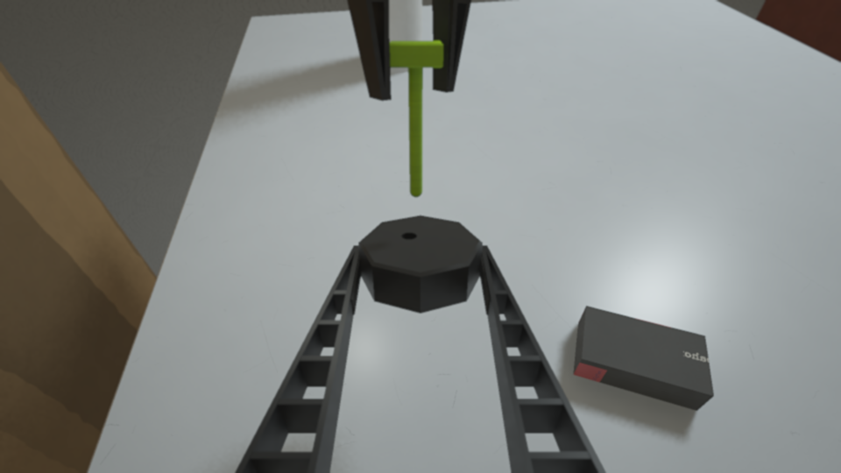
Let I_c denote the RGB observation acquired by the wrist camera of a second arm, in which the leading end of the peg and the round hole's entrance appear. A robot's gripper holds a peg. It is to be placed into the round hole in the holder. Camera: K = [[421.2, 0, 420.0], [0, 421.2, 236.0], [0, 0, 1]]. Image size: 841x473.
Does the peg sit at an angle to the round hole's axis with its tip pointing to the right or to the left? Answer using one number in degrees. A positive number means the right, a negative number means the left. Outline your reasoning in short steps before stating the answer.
Tip at [416, 196]
50 mm back along its center line: [415, 46]
If it were straight, that would be at [415, 46]
The difference has a component of 0.0 px to the right
At about 3.25 px/mm, that's 0.0 / 3.25 = 0.0 mm
Its rear end leans asin(0.0 / 50) = 0° that way
Answer: 0
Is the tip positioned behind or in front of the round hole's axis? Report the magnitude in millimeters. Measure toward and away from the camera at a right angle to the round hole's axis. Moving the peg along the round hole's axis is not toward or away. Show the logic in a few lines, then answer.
Tip at [416, 196], round hole at [409, 236]
Gap along the axis ≈ 16.0 mm
Pushed straight in, it lands at [416, 235]
Its miss has a component of 0.0 px away from the viewer
Scale that way ≈ 1.22 px/mm
Offset = 0.0 / 1.22 = 0.0 mm
Answer: 0.0 mm
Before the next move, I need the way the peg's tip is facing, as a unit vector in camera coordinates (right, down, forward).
[0.00, 0.88, 0.47]
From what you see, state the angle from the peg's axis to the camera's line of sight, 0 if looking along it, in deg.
68 degrees
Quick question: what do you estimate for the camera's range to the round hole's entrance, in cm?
16.0 cm
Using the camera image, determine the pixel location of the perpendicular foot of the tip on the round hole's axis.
[408, 197]
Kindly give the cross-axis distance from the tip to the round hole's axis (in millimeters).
2.7 mm
